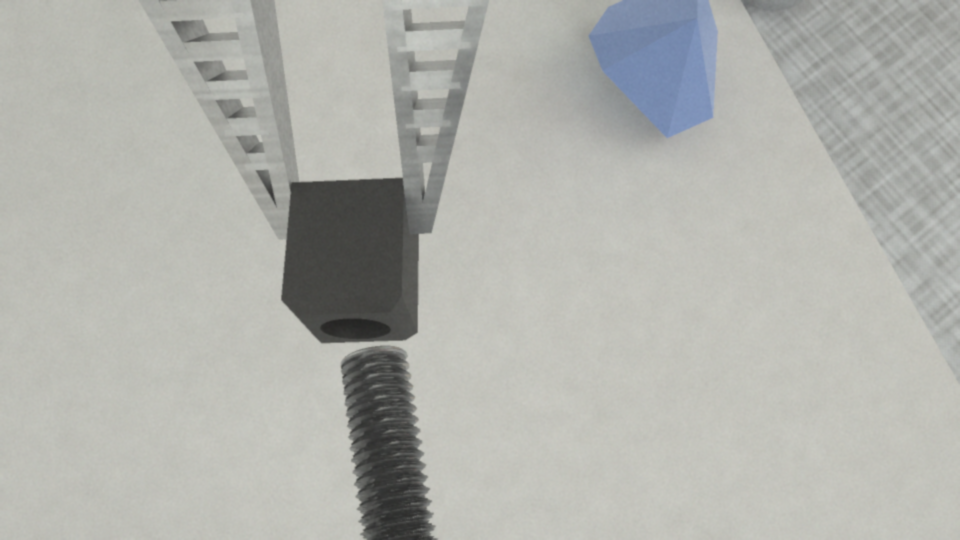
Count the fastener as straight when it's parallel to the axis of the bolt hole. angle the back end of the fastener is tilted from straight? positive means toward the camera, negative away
+5°
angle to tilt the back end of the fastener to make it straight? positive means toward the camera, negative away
-5°
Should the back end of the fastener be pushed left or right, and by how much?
Left, 9°
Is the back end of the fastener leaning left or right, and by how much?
Right, 9°
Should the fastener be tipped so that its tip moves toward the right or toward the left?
Its tip should move toward the right.
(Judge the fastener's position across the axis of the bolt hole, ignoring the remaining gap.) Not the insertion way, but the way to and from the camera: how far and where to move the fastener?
11.9 mm farther from the camera
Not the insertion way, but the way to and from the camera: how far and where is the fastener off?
11.9 mm too close to the camera
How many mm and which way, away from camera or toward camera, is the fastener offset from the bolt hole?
11.9 mm toward the camera.
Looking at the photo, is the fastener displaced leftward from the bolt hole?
No
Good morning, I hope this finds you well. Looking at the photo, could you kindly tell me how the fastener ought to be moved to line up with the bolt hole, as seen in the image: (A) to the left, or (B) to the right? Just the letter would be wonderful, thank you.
A
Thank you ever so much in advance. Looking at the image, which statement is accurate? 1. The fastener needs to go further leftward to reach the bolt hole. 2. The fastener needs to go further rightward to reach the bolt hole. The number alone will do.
1
